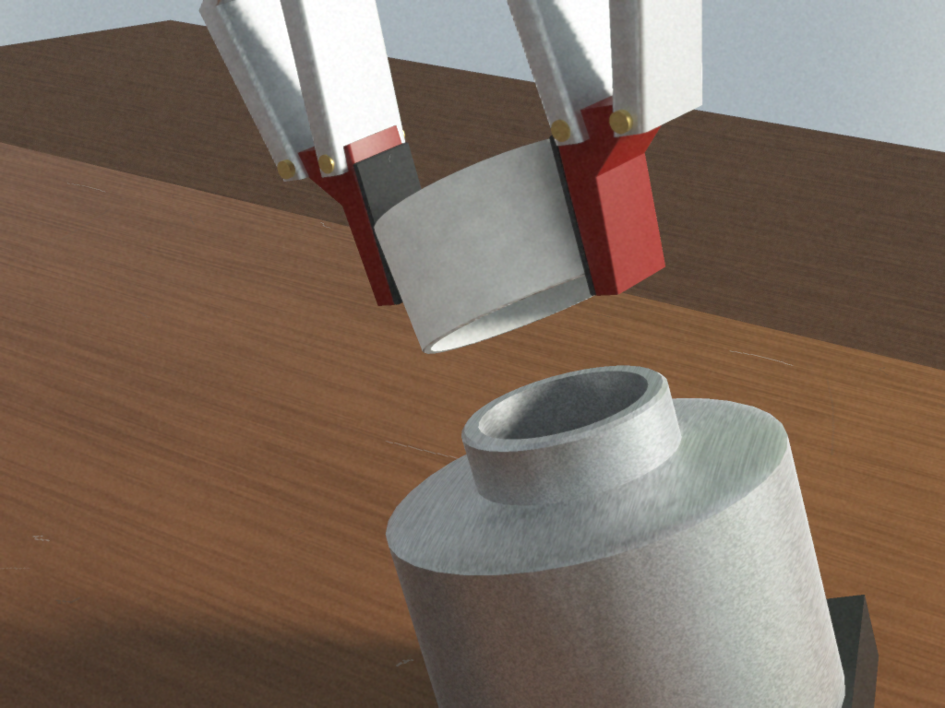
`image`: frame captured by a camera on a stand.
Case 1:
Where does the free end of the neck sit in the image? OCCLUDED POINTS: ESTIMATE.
(562, 403)
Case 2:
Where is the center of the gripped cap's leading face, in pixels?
(536, 307)
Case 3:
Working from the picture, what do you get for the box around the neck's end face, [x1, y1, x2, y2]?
[464, 365, 662, 445]
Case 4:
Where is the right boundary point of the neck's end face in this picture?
(661, 377)
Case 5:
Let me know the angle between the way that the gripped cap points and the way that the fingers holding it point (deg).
21.3
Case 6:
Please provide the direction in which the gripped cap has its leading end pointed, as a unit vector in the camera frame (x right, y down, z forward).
[0.37, 0.92, -0.10]
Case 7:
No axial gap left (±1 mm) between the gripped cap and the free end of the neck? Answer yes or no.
No
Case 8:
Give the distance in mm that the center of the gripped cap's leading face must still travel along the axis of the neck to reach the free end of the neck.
23.8 mm
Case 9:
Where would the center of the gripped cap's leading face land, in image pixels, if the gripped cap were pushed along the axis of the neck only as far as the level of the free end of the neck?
(563, 405)
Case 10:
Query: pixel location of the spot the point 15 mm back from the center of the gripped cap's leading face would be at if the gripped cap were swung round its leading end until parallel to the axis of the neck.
(519, 244)
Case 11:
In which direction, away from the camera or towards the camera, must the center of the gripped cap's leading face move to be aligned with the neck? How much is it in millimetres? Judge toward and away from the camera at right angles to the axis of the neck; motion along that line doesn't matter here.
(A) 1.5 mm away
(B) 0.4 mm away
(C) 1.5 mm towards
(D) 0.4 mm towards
A
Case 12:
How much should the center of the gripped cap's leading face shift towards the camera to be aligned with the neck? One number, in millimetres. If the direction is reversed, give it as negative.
-1.5
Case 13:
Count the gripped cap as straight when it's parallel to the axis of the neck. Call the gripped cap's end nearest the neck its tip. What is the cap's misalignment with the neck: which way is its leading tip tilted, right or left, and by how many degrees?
Right, 6.7 degrees
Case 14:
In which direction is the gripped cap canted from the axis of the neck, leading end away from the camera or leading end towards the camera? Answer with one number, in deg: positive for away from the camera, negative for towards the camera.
-20.3
